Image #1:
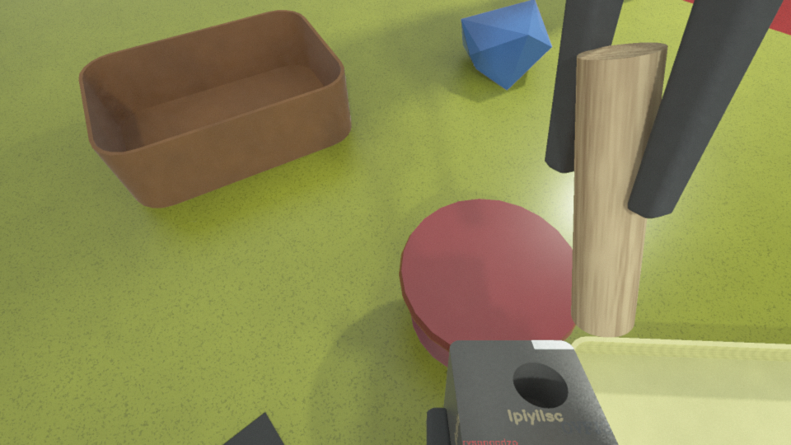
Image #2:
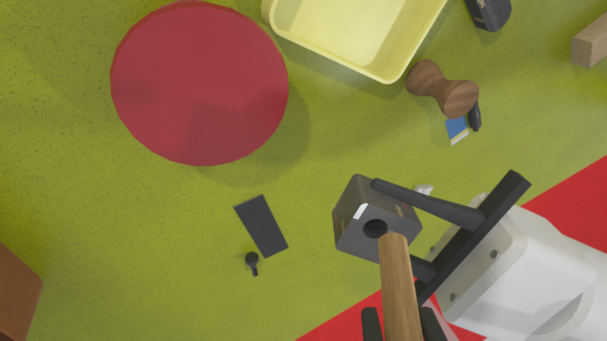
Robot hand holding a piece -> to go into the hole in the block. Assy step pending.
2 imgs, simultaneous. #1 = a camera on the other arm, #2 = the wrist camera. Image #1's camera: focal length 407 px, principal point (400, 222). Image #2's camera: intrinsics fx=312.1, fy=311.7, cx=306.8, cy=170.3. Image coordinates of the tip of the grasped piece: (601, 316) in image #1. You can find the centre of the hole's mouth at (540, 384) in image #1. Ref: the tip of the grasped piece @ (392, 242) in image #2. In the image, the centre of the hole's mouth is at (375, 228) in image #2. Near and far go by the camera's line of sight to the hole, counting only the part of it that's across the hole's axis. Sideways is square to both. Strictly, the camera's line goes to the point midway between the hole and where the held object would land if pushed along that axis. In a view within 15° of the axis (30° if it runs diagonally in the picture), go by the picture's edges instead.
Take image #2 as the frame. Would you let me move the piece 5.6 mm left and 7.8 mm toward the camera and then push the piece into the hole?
No. That move goes the wrong way. Tilt the piece's rear end 10° right and 6° toward the camera, pivoting on its leading end. Move the piece 5.6 mm left and 7.8 mm away from the camera. Then push it straight in.
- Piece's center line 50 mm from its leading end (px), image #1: (619, 65)
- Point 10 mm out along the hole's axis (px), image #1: (548, 354)
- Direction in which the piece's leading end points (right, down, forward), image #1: [0.18, 0.86, 0.47]
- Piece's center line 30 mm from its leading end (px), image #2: (400, 309)
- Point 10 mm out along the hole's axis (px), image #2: (379, 242)
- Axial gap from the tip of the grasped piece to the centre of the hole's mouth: 20.1 mm
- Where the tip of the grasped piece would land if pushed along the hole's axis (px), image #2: (382, 213)
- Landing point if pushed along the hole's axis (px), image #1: (578, 379)
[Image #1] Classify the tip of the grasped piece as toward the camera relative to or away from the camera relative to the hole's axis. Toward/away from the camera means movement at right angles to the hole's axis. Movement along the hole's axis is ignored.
Away
